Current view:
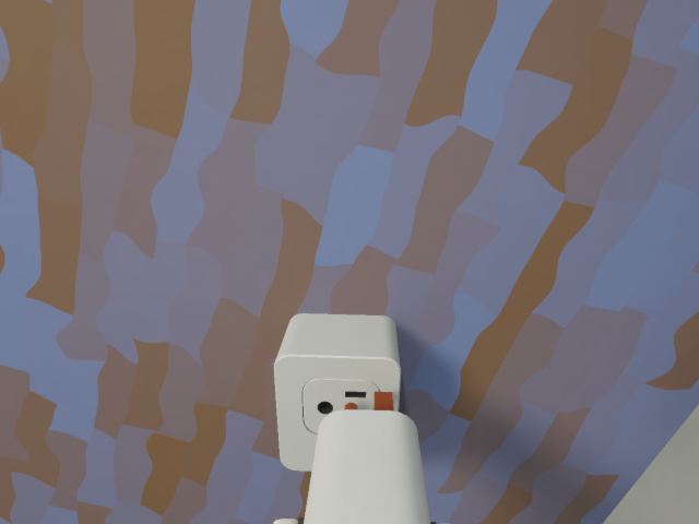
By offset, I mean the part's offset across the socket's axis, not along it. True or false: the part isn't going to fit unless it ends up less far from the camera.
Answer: False
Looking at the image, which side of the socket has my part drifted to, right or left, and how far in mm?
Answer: Right, 9 mm
